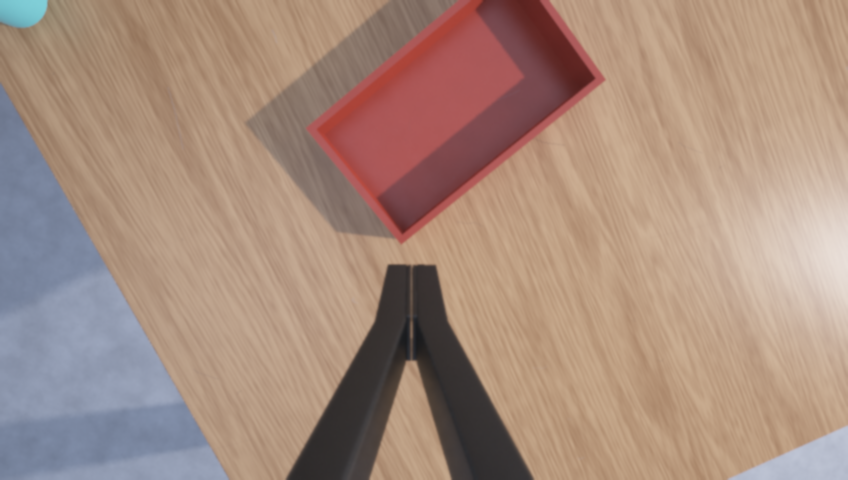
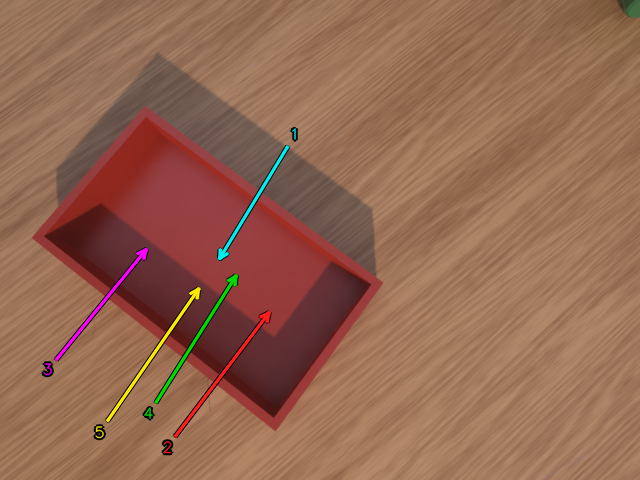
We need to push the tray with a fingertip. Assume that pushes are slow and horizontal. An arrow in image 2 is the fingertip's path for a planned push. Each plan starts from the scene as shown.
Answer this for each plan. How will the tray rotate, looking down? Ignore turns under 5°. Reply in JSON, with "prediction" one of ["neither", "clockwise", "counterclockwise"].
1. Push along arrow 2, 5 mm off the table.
{"prediction": "counterclockwise"}
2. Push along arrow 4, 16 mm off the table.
{"prediction": "counterclockwise"}
